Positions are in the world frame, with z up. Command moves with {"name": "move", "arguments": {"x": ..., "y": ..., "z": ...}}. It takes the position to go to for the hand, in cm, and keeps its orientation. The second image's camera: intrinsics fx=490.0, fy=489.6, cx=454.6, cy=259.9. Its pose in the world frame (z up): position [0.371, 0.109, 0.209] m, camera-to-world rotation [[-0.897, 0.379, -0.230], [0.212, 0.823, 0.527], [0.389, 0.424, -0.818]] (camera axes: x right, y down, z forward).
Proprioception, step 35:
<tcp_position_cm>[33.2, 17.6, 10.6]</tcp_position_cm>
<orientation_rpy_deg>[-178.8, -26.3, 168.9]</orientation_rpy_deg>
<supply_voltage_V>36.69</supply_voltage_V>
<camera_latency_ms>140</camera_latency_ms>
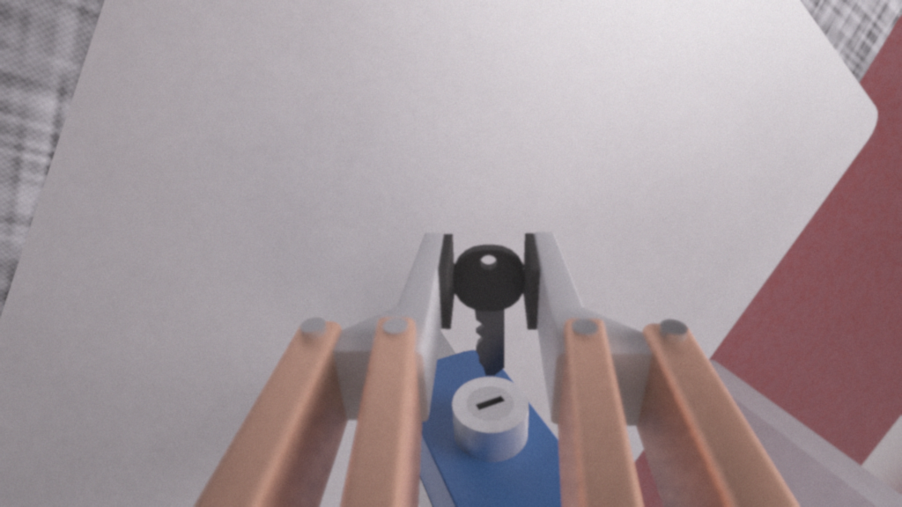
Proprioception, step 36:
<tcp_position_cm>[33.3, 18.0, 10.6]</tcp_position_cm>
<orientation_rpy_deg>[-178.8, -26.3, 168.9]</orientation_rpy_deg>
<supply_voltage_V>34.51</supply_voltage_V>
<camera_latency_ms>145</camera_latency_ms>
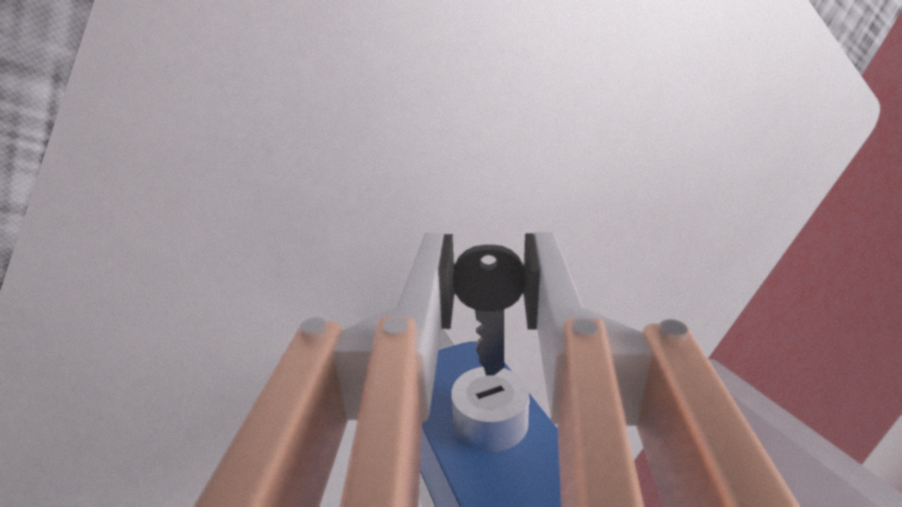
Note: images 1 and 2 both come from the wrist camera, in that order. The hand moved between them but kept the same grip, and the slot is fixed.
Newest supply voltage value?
34.51 V
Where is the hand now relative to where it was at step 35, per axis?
[0.1, 0.4, 0.0]
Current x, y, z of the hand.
[33.3, 18.0, 10.6]
